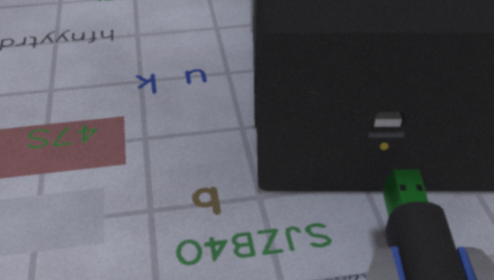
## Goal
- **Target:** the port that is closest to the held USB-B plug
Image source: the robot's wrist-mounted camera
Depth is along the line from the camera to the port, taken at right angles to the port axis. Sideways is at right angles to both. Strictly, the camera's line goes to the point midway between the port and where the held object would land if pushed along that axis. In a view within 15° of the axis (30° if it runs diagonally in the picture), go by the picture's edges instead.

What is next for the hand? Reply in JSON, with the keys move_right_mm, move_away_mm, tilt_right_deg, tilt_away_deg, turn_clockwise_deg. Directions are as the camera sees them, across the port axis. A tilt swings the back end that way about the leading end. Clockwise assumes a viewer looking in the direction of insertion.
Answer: {"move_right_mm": 0.1, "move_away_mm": -0.2, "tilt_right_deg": 0, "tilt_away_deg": 0, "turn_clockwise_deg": 0}
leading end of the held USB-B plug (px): [403, 180]
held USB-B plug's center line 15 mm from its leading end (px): [416, 232]
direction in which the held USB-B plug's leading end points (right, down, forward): [0.00, -0.69, 0.72]
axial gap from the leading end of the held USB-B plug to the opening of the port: 0.0191 m
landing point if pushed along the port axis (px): [388, 125]
